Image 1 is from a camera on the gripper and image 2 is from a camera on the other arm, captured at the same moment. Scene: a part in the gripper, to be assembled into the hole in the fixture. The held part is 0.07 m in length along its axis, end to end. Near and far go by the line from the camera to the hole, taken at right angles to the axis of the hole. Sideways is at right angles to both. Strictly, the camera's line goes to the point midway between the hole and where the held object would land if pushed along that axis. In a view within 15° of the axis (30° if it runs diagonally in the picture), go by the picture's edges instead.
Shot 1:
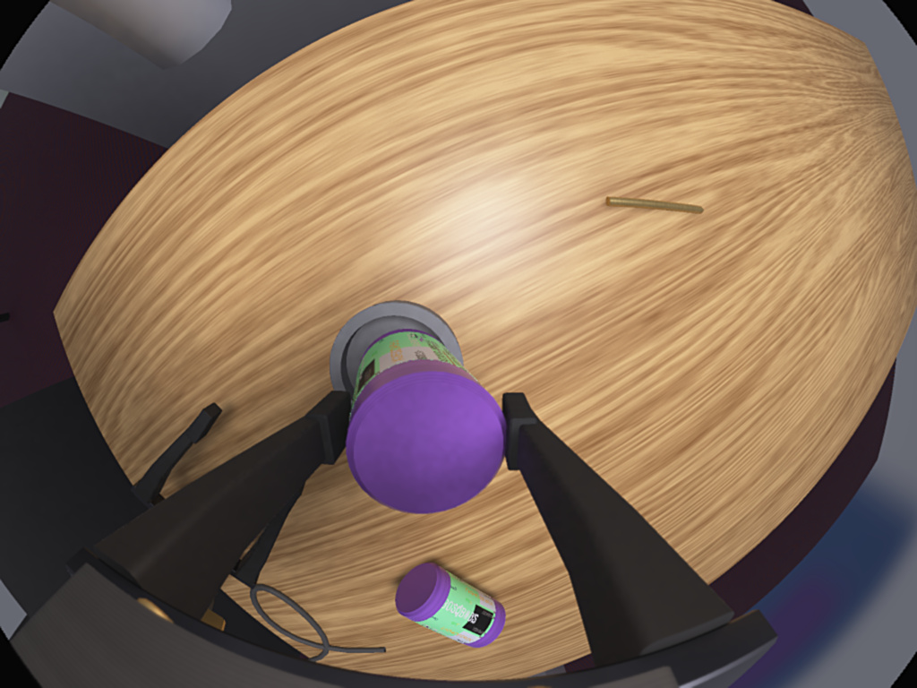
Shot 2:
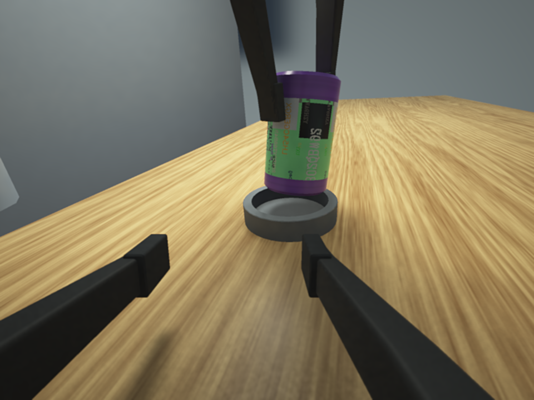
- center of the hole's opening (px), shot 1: [395, 372]
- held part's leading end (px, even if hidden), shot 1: [406, 375]
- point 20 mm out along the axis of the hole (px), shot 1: [389, 385]
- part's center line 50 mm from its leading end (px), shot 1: [420, 421]
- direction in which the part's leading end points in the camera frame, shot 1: [-0.25, -0.21, 0.94]
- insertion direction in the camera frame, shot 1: [-0.09, -0.21, 0.97]
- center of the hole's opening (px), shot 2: [289, 198]
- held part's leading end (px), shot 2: [294, 187]
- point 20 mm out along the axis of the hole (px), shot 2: [288, 170]
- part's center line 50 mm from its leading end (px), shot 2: [302, 111]
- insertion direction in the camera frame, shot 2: [0.06, 0.91, 0.41]
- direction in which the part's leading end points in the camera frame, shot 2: [-0.06, 0.95, 0.30]
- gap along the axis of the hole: 6.1 mm
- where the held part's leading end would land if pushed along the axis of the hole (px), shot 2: [294, 195]
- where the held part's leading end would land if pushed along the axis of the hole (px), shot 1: [407, 371]
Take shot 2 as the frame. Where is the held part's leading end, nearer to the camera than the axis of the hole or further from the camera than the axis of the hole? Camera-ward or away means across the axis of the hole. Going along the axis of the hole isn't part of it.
further
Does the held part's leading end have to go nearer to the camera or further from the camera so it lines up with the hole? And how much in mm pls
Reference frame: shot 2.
nearer, 4.4 mm
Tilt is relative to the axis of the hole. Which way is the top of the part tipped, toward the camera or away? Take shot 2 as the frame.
away
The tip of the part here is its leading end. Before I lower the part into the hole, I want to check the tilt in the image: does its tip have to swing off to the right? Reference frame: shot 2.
Yes
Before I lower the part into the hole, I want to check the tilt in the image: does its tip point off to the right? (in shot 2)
No
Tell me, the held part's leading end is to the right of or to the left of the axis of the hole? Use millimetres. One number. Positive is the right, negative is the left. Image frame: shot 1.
5.4
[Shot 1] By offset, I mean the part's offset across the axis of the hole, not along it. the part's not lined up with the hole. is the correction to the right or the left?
to the left
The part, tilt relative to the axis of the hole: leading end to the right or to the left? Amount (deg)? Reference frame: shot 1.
left, 9°
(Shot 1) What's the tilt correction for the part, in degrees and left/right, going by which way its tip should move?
9° right
